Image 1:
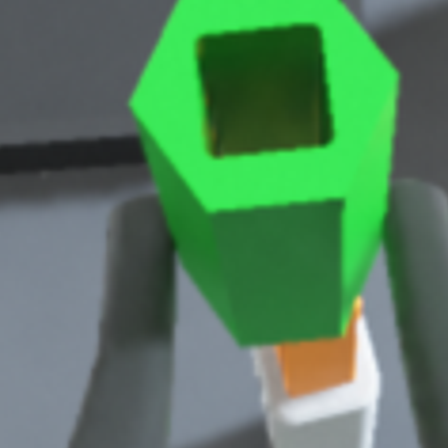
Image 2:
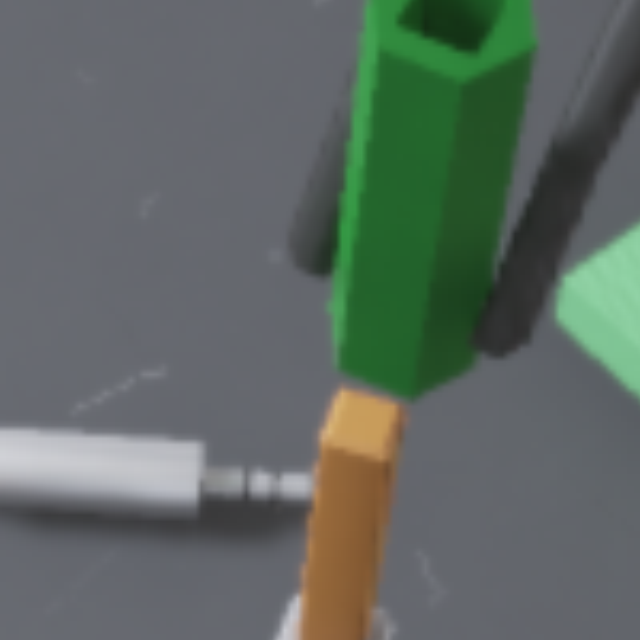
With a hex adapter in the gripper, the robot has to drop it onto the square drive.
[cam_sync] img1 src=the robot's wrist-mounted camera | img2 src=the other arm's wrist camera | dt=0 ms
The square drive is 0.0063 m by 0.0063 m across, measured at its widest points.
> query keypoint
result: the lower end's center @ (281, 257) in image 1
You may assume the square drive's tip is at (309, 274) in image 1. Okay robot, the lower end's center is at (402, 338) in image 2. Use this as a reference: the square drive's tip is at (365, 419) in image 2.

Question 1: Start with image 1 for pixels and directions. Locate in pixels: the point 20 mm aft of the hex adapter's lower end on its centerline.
(273, 187)
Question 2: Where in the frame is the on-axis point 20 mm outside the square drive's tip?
(306, 211)
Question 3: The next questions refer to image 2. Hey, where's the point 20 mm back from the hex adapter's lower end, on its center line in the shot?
(425, 188)
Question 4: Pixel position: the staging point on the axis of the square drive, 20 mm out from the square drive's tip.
(384, 279)
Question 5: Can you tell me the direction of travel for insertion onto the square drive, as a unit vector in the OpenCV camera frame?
[-0.05, 0.49, 0.87]
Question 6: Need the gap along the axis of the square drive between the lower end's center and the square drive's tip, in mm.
11.8
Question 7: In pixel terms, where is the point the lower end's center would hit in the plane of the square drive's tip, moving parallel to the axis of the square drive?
(390, 418)
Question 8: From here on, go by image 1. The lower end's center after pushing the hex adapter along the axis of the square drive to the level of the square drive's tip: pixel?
(284, 291)
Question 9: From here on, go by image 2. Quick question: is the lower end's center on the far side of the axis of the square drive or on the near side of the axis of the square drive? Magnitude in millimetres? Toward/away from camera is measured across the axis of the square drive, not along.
0.4 mm to the far side
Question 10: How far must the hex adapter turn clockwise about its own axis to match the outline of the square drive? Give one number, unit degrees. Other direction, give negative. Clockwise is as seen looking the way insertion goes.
-8
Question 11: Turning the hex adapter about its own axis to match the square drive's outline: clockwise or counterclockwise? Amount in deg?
8 deg counterclockwise
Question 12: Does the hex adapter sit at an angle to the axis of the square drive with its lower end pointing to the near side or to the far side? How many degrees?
0 deg
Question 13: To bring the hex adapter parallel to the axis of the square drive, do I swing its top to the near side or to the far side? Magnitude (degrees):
0 deg
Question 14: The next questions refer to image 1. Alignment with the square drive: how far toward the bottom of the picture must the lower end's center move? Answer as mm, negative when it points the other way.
-1.3
